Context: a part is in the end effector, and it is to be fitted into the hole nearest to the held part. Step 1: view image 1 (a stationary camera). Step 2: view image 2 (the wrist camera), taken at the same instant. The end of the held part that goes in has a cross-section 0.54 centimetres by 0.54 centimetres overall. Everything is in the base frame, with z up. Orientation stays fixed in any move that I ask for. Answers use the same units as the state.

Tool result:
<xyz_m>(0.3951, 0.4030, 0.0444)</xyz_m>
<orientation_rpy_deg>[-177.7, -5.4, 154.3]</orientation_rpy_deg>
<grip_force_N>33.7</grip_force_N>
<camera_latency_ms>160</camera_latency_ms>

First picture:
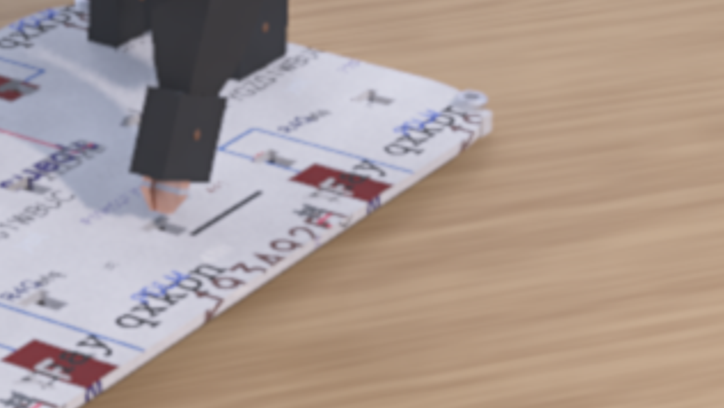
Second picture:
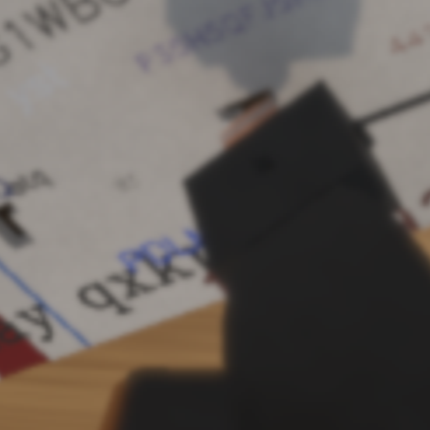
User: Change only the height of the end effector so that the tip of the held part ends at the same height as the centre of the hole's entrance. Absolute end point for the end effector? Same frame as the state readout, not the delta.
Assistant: (0.3951, 0.4030, 0.0428)
